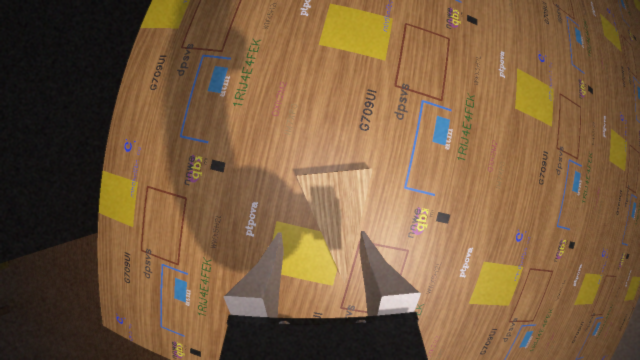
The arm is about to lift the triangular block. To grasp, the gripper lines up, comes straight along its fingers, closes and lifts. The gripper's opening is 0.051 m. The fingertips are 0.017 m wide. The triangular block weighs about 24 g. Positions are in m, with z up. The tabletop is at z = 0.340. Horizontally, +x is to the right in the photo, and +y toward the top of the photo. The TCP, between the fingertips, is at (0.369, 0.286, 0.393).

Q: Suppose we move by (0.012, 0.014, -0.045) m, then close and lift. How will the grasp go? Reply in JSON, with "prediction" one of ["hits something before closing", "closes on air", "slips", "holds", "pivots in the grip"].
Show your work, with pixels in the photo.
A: Open fingertips: (304, 210) and (367, 209)
Their height above the table: 0.008 m
Way in: clear.
The fingers overlap it by 0.011 m from their tips.
Width at the pads: 0.044 m
Once gripped, the pads press on it about 20° from head-on.
Weight: about 24 g
Center of mass: (337, 210)
The pads can hold that.
Answer: {"prediction": "holds"}

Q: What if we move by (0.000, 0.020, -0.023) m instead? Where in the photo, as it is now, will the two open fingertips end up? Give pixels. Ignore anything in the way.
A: (286, 206) and (356, 205)

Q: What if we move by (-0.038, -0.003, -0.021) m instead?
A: (236, 236) and (304, 236)

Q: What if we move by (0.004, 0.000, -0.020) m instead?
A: (291, 234) and (361, 233)

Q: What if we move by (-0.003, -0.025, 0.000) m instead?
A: (280, 276) and (355, 275)

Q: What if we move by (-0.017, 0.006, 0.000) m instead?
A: (257, 232) and (334, 231)

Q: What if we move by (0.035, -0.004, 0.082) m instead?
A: (347, 309) and (468, 295)
